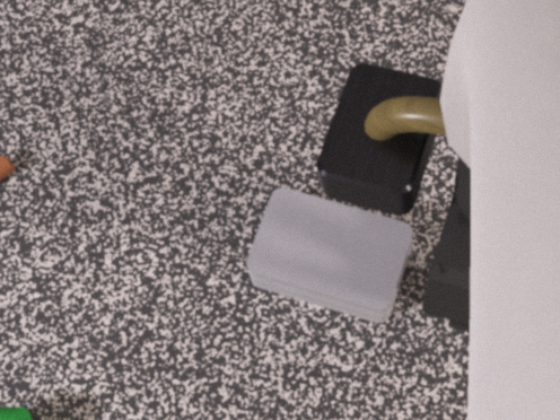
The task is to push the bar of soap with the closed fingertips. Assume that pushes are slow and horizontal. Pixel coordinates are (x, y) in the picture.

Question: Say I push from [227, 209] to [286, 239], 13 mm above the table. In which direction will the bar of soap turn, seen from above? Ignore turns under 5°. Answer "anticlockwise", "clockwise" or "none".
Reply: none
